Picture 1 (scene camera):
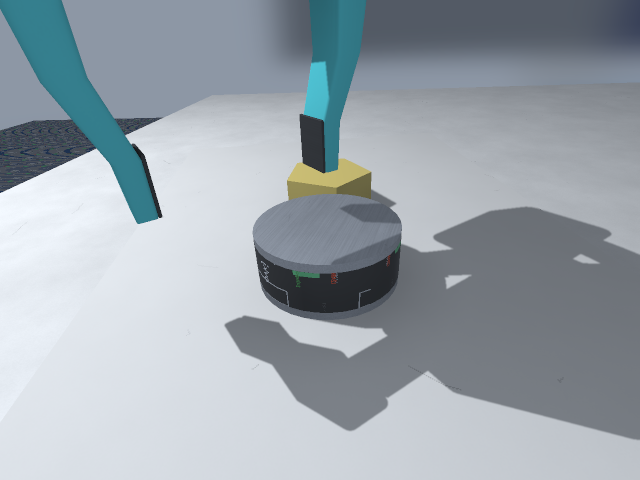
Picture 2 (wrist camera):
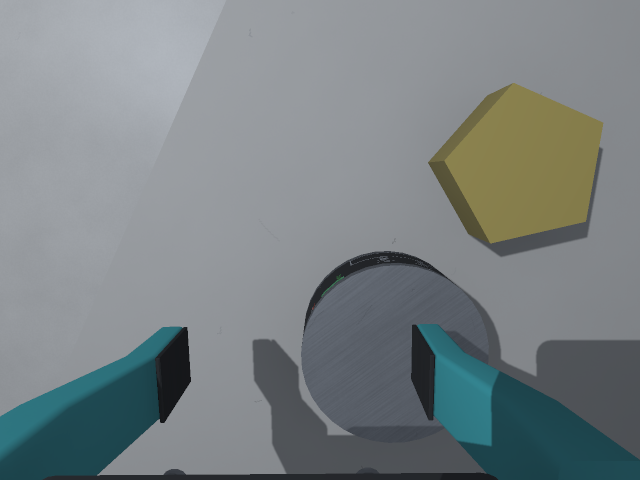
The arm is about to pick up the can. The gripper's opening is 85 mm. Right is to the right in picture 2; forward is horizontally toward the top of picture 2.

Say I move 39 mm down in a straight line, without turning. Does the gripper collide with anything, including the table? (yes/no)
yes
